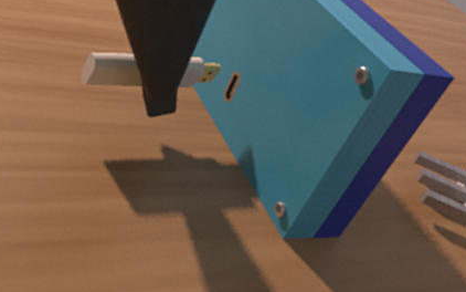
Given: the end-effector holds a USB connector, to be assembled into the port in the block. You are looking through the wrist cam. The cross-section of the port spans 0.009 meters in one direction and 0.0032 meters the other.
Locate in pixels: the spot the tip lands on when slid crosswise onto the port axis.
(211, 85)
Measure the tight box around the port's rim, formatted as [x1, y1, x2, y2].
[225, 74, 238, 99]
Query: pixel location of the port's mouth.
(231, 87)
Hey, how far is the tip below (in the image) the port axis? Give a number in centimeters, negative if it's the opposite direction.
-0.37
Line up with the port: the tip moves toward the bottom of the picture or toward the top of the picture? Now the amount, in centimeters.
0.37 cm down
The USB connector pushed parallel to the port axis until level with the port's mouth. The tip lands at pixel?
(235, 75)
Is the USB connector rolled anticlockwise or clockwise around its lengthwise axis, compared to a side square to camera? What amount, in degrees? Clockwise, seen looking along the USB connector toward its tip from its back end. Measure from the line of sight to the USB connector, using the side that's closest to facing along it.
34.7 deg anticlockwise
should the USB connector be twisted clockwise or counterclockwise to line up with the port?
counterclockwise
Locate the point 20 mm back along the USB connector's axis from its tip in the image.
(158, 71)
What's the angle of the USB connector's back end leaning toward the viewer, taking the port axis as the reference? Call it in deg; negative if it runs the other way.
+3.8
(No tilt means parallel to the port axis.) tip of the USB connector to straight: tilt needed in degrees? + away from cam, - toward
-3.8°
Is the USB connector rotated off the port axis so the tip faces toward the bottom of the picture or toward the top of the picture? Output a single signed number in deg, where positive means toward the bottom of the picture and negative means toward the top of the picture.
-3.4
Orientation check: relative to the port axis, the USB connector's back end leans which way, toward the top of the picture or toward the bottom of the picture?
down
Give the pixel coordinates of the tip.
(214, 73)
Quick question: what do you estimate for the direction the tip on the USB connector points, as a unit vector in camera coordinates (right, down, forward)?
[0.87, -0.02, 0.49]
